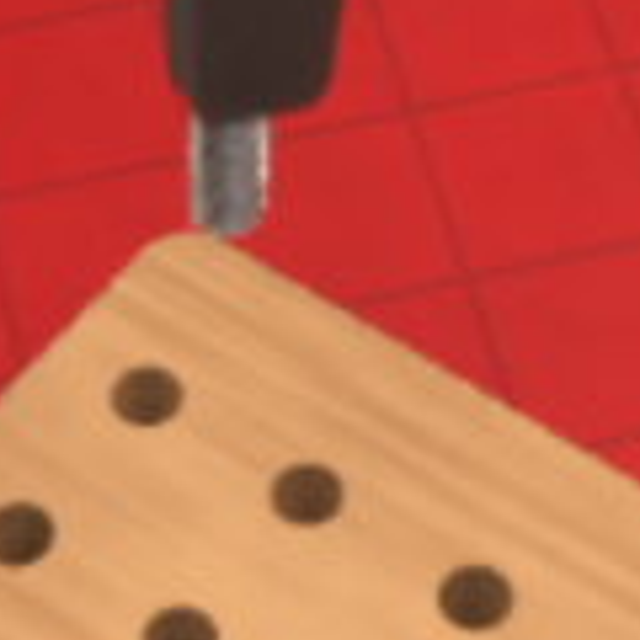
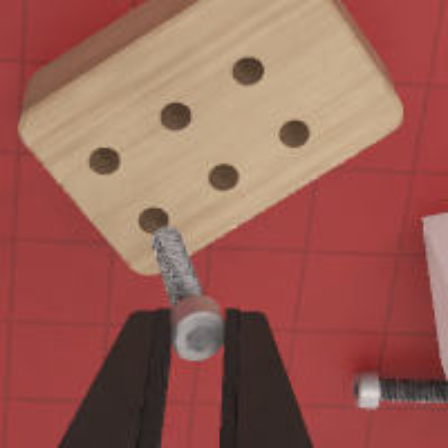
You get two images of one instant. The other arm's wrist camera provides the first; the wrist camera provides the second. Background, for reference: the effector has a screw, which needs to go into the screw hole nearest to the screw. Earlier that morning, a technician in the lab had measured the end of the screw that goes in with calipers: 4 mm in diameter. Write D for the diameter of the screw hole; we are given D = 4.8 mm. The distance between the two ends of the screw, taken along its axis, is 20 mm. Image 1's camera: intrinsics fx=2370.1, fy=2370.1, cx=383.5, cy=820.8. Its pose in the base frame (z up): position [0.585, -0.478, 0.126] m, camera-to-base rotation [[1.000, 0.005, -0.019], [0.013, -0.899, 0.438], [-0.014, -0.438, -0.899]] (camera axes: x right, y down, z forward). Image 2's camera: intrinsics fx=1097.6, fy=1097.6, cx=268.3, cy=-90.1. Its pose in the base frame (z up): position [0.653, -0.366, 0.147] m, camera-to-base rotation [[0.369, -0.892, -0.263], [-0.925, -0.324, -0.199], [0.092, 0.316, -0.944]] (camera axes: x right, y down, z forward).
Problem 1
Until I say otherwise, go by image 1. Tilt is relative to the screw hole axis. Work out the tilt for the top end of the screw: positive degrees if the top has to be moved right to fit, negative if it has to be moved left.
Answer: -5.6°

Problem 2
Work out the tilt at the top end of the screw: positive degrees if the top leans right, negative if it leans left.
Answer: +5.6°

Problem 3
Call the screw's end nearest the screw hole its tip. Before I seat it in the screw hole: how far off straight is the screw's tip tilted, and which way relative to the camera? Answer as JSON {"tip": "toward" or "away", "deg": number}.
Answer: {"tip": "away", "deg": 9.2}

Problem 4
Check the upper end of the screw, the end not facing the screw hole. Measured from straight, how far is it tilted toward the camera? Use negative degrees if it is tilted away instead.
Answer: 9.2°

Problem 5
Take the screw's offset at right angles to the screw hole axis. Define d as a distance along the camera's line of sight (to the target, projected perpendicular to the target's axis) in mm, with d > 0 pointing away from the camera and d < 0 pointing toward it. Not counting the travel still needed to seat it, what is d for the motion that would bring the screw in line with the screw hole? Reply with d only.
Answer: -0.8

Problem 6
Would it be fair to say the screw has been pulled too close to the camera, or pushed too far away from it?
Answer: pushed
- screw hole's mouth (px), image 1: (307, 494)
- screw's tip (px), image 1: (224, 206)
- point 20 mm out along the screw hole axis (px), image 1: (291, 289)
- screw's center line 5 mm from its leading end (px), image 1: (228, 153)
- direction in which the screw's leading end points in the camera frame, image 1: [-0.10, 0.30, 0.95]
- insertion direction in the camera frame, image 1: [0.01, 0.44, 0.90]
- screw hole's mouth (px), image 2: (175, 116)
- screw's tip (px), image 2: (166, 239)
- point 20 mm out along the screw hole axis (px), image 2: (177, 191)
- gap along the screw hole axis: 0.0263 m
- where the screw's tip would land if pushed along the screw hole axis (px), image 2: (165, 133)
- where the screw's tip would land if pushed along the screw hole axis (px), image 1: (256, 488)

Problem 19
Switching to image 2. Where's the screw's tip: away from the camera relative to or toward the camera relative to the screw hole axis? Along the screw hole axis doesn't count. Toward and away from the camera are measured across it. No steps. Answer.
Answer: away

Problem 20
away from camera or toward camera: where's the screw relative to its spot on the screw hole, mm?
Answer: away from camera, 2.8 mm

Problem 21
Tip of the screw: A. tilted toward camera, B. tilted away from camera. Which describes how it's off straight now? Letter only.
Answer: B

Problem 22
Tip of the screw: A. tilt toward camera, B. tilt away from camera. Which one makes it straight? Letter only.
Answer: A
